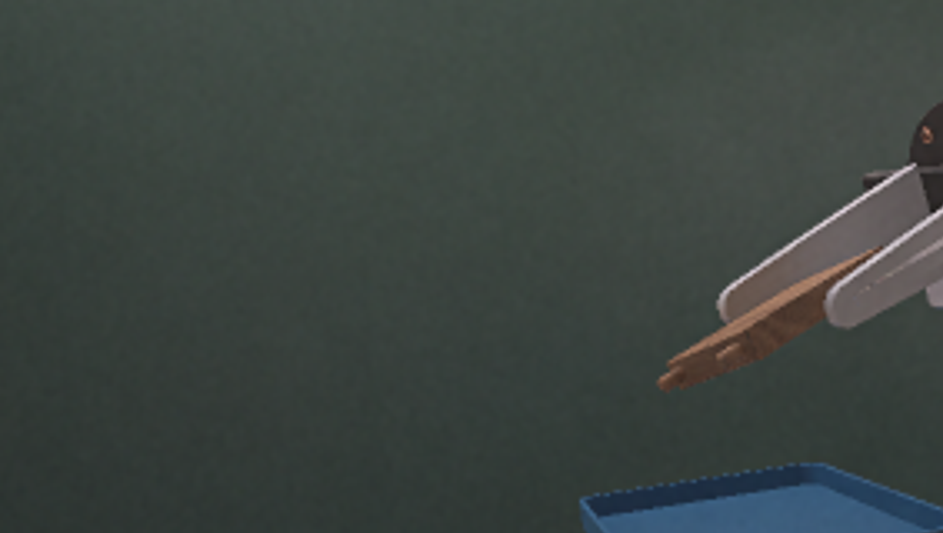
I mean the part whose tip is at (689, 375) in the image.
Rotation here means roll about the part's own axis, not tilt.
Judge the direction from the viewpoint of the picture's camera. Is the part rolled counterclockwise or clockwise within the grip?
Counterclockwise

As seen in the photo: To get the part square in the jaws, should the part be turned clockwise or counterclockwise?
Clockwise

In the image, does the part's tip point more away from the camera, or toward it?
Toward
